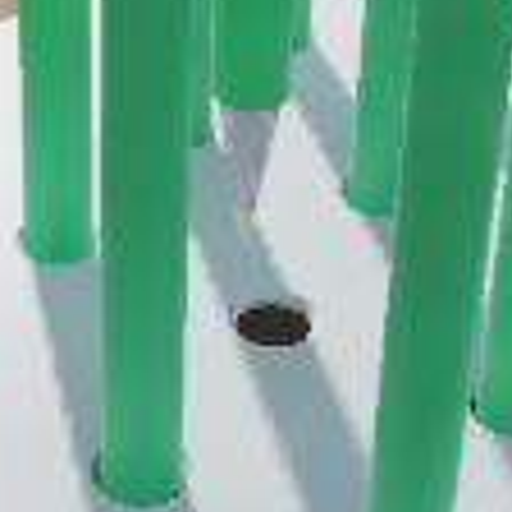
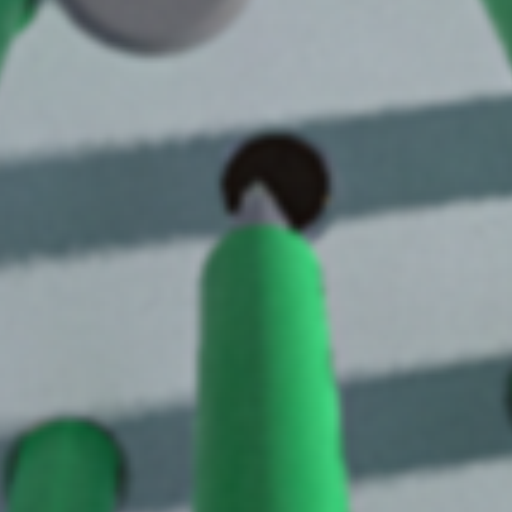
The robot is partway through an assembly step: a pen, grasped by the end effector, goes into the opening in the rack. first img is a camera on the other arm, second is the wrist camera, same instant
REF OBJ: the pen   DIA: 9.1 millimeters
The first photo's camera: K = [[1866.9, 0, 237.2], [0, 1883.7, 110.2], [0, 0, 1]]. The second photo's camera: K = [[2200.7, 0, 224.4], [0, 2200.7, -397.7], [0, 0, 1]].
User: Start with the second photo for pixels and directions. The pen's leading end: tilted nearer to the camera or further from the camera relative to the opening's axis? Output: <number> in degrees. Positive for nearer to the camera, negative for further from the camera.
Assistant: 0.0
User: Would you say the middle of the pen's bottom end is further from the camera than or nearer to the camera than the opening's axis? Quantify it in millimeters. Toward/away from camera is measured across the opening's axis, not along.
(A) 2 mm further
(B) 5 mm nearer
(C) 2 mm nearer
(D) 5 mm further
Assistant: B
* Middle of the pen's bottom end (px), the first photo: (243, 242)
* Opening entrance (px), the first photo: (273, 317)
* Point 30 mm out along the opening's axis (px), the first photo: (285, 113)
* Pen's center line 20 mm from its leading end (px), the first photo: (250, 101)
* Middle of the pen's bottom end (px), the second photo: (257, 188)
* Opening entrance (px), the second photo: (276, 190)
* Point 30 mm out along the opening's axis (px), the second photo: (284, 322)
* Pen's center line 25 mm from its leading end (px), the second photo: (262, 303)
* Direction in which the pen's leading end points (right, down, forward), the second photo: [0.00, -0.07, 1.00]
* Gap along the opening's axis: 13 mm
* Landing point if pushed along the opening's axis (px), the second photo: (255, 139)
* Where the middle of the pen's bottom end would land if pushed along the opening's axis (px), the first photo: (239, 328)
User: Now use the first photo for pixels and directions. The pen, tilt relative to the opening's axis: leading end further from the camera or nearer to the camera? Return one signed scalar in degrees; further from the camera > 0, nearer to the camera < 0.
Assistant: 0.0
